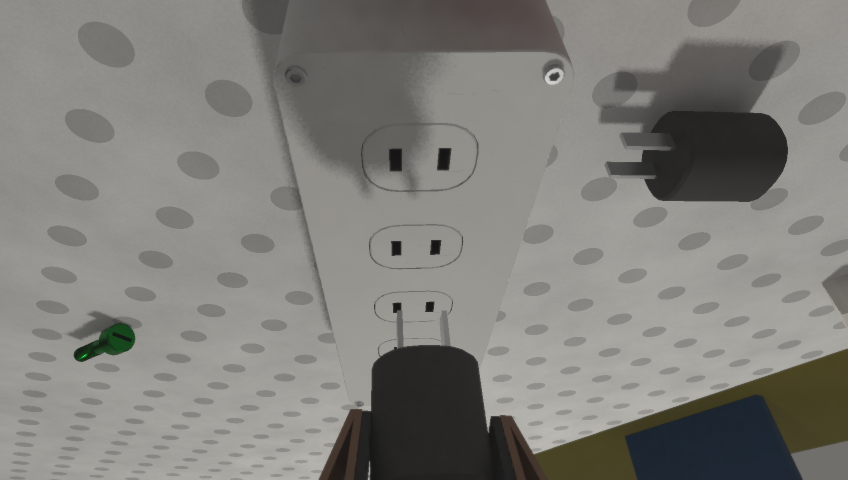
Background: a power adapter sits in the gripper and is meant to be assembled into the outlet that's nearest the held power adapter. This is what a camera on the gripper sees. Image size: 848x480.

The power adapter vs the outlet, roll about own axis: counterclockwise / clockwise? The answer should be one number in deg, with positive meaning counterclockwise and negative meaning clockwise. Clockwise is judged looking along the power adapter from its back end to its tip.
-3
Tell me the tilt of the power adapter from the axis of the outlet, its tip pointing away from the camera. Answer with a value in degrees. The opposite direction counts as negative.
5
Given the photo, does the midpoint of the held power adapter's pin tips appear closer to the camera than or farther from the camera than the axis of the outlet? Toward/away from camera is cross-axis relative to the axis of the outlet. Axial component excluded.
closer
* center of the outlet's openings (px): x=416, y=248
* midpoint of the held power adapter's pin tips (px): x=421, y=315
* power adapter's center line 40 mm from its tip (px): x=430, y=459
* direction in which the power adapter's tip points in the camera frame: [-0.05, -0.74, 0.68]
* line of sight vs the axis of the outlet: 54°
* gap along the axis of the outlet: 25.8 mm
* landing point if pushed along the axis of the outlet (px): x=416, y=244
